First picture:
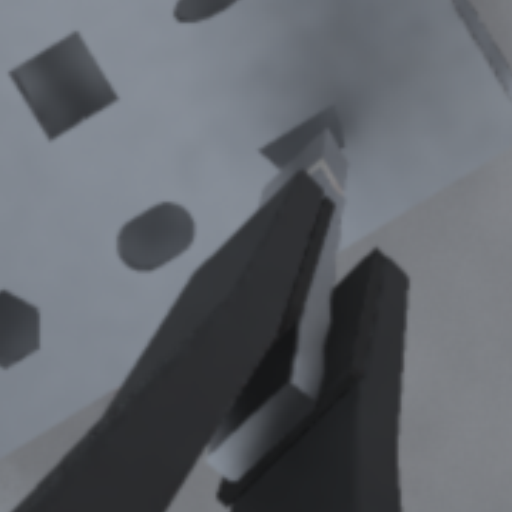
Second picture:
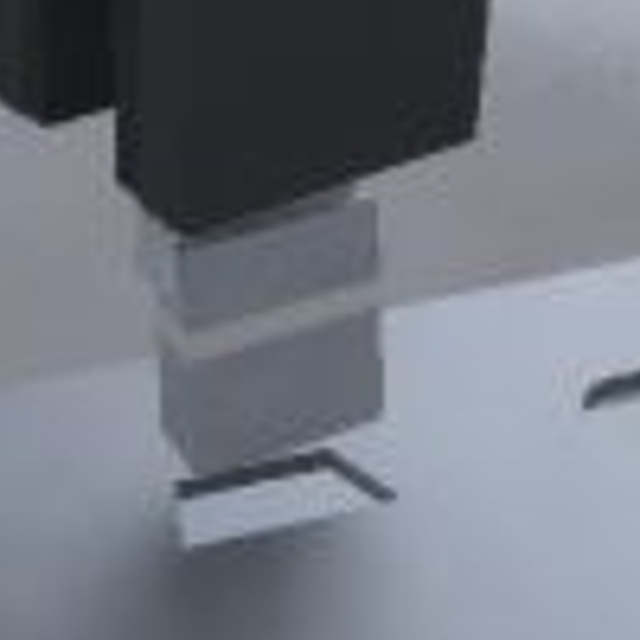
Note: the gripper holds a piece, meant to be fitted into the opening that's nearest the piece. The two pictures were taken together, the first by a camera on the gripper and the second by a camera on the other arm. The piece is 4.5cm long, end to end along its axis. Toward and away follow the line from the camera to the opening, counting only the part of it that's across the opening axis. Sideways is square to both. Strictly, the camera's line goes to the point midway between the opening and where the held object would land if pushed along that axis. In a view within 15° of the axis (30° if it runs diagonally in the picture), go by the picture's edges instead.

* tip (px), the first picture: (310, 168)
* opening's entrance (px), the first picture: (306, 144)
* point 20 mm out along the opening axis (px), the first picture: (278, 215)
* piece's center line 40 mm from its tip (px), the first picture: (269, 390)
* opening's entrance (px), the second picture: (273, 493)
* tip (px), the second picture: (260, 433)
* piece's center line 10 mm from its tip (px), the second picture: (253, 289)
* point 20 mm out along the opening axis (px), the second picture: (276, 224)
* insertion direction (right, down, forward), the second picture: [-0.04, 0.82, 0.57]
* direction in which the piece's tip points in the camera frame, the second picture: [0.02, 0.90, 0.44]
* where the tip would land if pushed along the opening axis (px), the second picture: (259, 471)
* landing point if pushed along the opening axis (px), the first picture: (314, 159)
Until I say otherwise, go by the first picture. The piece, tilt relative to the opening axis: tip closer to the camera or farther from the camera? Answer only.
closer
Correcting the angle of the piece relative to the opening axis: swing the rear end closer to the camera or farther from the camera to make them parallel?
closer
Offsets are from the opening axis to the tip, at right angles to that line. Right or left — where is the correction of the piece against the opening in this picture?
Left
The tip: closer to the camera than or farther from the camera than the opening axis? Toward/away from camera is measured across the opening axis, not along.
farther
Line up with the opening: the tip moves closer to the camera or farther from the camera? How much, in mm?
closer, 1.7 mm
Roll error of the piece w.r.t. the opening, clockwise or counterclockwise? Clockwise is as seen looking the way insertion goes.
counterclockwise
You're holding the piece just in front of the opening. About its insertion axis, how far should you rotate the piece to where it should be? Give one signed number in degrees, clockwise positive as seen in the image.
+12.8°
